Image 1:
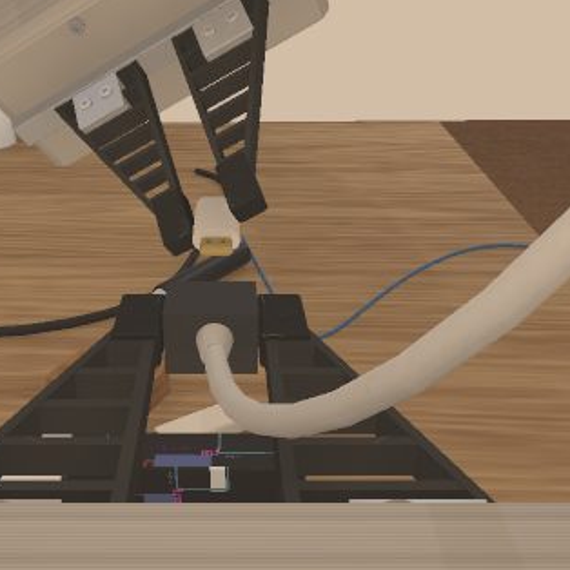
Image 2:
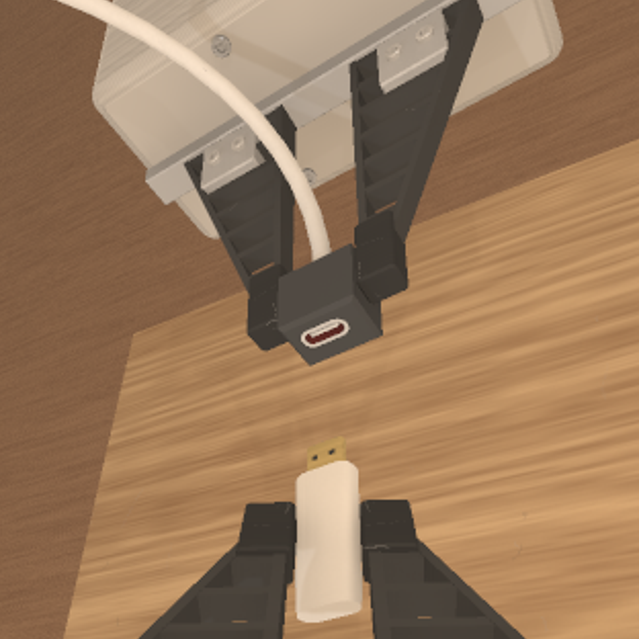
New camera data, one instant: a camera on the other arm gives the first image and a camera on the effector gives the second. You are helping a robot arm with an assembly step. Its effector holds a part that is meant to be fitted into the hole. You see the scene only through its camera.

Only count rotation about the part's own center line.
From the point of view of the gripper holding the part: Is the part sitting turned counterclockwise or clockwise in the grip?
counterclockwise
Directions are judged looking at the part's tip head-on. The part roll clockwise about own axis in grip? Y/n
yes
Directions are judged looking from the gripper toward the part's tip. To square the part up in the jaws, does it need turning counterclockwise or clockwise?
clockwise
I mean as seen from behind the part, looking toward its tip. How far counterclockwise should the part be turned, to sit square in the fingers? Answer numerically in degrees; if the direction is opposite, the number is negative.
-28.7
